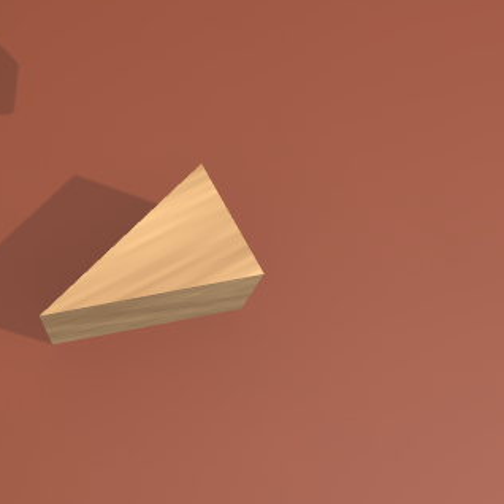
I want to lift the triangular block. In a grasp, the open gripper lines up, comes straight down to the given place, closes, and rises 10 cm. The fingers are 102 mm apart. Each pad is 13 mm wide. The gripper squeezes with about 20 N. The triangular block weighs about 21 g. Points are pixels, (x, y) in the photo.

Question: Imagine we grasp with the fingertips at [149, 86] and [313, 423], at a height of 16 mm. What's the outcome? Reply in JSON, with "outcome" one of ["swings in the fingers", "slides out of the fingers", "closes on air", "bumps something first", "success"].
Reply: {"outcome": "success"}
